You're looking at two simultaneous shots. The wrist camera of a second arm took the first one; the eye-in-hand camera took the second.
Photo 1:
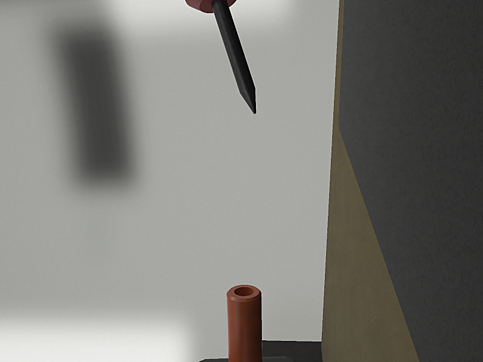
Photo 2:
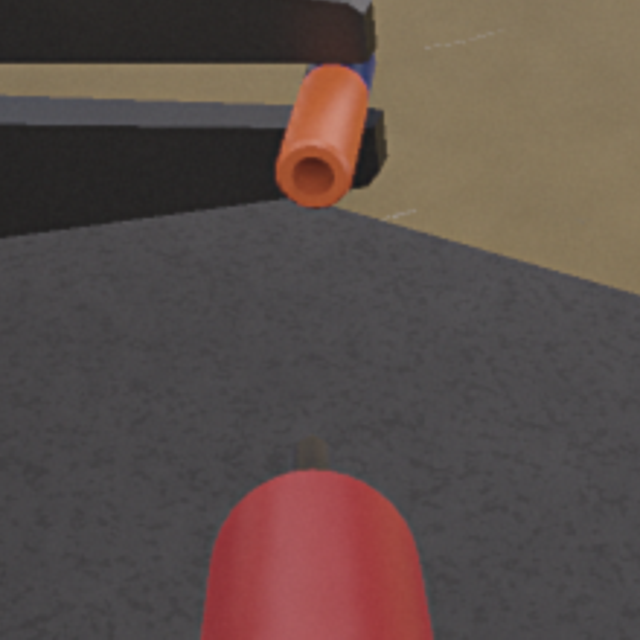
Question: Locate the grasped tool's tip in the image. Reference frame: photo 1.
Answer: (255, 113)
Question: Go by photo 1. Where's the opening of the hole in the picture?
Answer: (243, 291)
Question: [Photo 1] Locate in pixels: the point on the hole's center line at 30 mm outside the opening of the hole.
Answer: (240, 127)
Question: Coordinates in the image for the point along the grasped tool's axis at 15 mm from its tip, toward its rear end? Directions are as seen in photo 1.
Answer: (229, 34)
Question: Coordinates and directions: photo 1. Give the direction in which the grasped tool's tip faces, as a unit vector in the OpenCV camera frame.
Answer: [0.31, 0.95, 0.00]
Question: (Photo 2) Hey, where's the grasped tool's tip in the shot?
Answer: (311, 438)
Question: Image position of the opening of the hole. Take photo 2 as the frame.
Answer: (312, 176)
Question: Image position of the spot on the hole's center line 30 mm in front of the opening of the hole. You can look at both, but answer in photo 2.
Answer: (258, 382)
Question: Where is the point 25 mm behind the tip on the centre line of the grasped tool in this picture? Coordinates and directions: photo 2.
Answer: (315, 592)
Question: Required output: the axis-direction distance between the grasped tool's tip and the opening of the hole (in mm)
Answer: 32 mm
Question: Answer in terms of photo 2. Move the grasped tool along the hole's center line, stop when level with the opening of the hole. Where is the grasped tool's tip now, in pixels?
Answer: (358, 204)
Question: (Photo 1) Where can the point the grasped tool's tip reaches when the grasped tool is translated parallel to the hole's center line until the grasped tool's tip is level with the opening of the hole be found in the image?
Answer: (257, 282)
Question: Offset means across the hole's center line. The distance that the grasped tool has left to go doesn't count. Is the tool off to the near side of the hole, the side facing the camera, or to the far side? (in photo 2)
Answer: far
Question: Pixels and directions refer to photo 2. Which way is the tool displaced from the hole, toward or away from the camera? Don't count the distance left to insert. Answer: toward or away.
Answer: away
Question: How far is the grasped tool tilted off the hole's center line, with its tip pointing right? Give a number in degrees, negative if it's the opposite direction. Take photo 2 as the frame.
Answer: -4
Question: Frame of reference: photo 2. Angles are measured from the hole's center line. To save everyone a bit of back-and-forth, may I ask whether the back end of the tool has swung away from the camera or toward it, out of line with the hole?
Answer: Toward
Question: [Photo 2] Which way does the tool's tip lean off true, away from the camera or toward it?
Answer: Away
